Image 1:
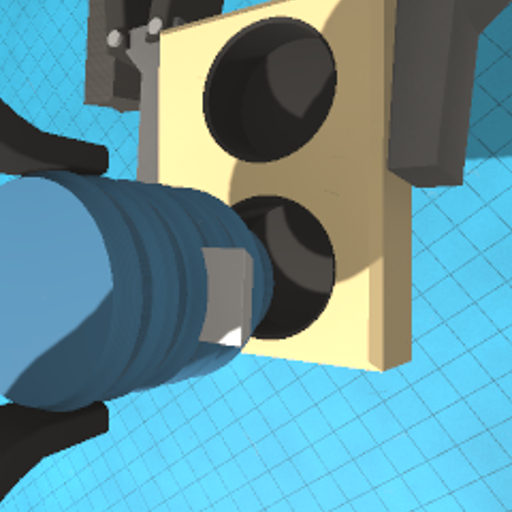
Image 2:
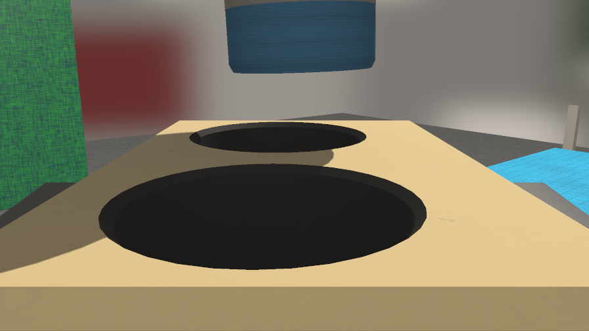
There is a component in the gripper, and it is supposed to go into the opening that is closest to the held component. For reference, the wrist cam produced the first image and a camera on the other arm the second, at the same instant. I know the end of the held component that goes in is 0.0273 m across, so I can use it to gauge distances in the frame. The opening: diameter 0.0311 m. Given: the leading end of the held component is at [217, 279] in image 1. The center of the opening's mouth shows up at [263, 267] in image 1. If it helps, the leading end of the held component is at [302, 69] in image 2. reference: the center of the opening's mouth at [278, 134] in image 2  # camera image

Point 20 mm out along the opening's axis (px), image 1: [215, 269]

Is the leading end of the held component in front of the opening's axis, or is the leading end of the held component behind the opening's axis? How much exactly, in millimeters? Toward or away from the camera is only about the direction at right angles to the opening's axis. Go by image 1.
4.7 mm behind

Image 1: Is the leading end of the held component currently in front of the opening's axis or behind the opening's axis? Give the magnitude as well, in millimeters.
4.7 mm behind
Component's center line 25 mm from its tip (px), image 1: [150, 283]
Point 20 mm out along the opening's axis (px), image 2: [277, 24]
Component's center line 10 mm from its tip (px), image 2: [300, 13]
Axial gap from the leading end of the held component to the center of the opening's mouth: 12.0 mm
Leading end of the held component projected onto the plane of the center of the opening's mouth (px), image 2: [301, 132]

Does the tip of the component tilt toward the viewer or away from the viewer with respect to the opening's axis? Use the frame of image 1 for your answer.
Away

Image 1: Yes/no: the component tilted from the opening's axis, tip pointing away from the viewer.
Yes

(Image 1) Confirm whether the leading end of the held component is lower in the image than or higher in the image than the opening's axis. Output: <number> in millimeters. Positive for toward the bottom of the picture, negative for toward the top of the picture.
+2.1

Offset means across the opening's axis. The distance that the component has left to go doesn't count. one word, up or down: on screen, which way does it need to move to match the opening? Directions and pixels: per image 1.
up
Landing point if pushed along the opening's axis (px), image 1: [245, 277]
